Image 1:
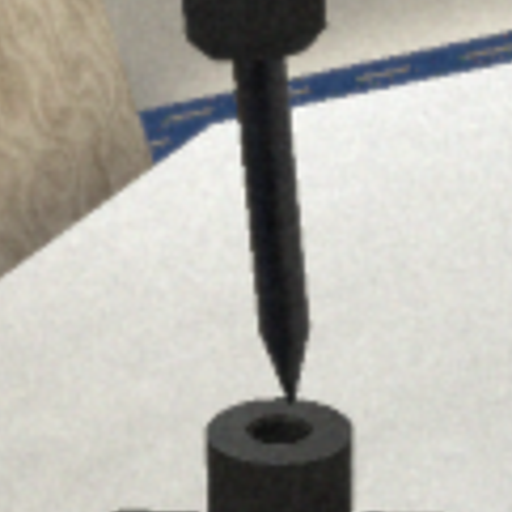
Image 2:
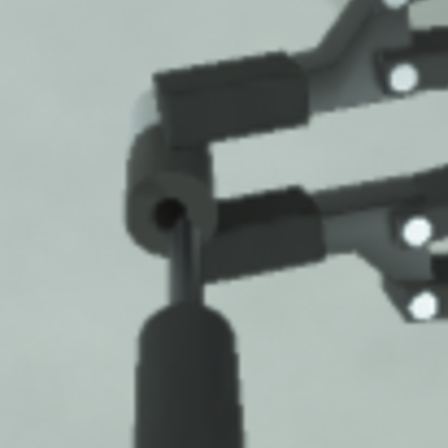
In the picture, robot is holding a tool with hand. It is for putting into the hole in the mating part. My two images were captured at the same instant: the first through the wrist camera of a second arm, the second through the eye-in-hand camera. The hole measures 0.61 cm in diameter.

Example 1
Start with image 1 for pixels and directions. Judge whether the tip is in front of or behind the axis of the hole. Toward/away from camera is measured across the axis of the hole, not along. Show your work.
Image 1: tip at (291, 402), hole at (279, 429)
Image 2: tip at (183, 215), hole at (170, 215)
Let g be the gap along the axis, d the offset away from image 1's camera, and s the offset to the right in image 1
s ≈ 1.2 mm
In image 1 it looks 2.7 mm out along the axis: 0.9 g + 0.44 d = 2.7
In image 2 it looks 2.2 mm across the axis (right is positive): -0.99 d - 0.16 s = 2.2
Solving: g = 4.2 mm, d = -2.4 mm
Final answer: In front

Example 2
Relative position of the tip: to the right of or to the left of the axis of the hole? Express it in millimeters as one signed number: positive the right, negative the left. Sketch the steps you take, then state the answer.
Tip at (291, 402), hole at (279, 429)
Gap along the axis ≈ 4.1 mm
Pushed straight in, it lands at (291, 439)
Its miss has a component of 11.8 px to the right
Scale that way ≈ 9.51 px/mm
Offset = 11.8 / 9.51 = 1.2 mm
Final answer: 1.2

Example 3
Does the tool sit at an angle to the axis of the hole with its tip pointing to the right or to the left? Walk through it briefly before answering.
Tip at (291, 402)
30 mm back along its center line: (264, 118)
If it were straight, that would be at (292, 118)
The difference has a component of 27.7 px to the left
At about 10.16 px/mm, that's 27.7 / 10.16 = 2.7 mm
Its tail end leans asin(2.7 / 30) = 5° that way, so its tip points to the right
Final answer: Right

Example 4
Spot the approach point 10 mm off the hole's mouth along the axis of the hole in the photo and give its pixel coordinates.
(279, 340)

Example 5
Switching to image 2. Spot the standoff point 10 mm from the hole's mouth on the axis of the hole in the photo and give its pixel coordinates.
(170, 239)

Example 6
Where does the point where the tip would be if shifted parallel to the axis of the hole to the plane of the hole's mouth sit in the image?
(183, 206)

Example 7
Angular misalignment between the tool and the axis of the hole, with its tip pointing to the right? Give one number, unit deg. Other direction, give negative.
0
